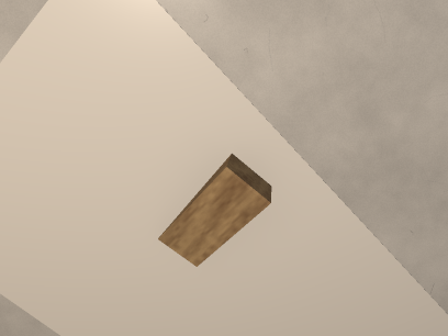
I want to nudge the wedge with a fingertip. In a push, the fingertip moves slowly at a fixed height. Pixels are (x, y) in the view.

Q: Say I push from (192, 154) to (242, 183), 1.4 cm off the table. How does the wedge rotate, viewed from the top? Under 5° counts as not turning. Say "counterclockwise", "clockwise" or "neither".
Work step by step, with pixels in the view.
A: In the view, it goes mostly right.
The center of mass is at (222, 206).
The push's line passes above the center of mass.
Pushing right, above the center of mass, turns it clockwise.
Answer: clockwise
